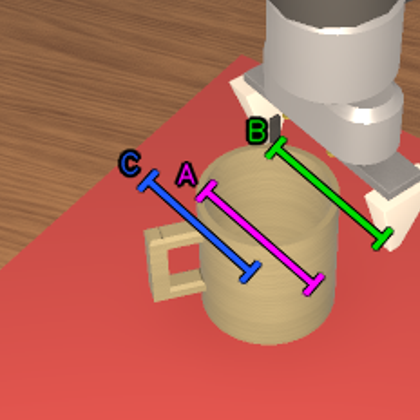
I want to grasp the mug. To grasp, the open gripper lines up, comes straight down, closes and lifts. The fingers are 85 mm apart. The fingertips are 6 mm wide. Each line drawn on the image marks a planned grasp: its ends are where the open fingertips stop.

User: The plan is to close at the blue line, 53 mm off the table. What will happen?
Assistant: A finger hits the mug on the way in.
